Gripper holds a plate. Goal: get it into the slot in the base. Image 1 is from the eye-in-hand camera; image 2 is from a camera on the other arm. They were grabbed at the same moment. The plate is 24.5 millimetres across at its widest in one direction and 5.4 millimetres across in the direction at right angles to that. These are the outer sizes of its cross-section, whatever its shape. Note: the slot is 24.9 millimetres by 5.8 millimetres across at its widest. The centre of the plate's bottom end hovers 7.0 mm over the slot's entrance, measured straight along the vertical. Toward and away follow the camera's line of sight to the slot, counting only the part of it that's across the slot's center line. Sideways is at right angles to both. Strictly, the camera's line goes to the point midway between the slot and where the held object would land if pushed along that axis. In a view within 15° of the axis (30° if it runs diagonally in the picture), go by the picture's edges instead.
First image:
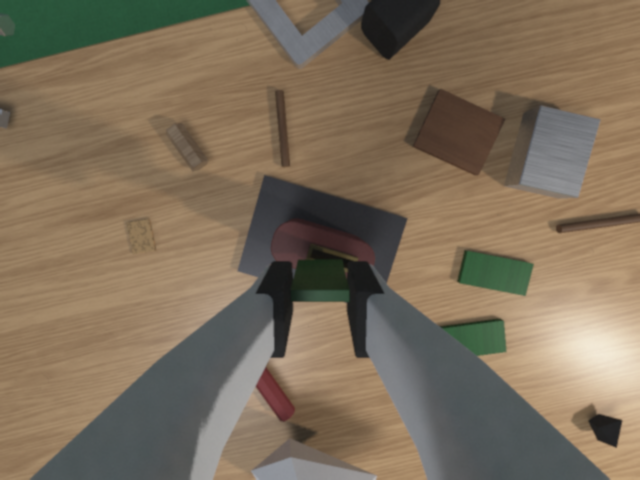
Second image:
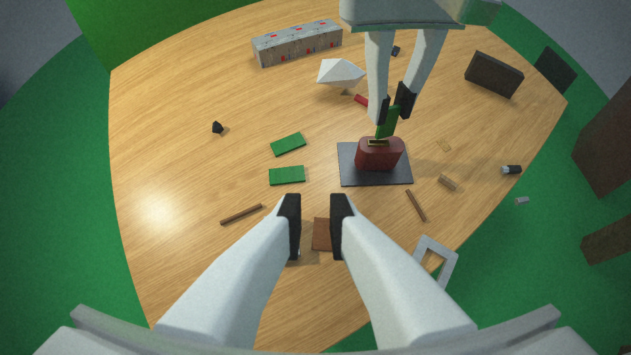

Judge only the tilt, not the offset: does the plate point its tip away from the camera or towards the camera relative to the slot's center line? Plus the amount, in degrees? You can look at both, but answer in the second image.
5° towards
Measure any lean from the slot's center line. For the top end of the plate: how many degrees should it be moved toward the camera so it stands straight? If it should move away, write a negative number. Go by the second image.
+5°
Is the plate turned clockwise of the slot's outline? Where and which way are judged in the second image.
No.
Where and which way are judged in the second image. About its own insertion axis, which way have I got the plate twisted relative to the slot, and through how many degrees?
Counterclockwise, through 17 degrees.
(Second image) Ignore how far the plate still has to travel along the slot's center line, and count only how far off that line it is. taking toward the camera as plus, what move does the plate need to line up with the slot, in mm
+5.9 mm
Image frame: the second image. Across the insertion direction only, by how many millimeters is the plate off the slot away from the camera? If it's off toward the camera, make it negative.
+5.9 mm
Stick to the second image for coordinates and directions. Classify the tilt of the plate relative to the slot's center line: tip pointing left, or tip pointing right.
right
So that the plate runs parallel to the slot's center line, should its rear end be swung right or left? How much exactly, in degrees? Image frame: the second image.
4° right
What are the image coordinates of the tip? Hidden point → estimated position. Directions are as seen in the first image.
(320, 263)
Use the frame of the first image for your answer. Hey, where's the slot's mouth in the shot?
(332, 259)
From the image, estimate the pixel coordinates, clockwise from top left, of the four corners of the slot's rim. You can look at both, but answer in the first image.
(312, 248), (354, 260), (351, 270), (310, 257)
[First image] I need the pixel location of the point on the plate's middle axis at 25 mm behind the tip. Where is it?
(320, 277)
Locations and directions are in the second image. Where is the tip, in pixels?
(383, 136)
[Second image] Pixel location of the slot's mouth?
(378, 141)
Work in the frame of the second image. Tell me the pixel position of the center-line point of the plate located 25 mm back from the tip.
(387, 122)
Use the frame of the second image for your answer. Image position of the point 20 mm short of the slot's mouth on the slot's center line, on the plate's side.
(381, 132)
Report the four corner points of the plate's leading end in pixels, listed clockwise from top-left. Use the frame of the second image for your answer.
(374, 137), (391, 132), (392, 135), (376, 140)
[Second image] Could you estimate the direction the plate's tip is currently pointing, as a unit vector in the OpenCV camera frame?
[0.03, 0.54, 0.84]
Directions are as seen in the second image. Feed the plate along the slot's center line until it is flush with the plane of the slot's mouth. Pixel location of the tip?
(382, 139)
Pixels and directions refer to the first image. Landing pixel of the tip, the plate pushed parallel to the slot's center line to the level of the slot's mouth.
(319, 261)
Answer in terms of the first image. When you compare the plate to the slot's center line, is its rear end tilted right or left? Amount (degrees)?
0°
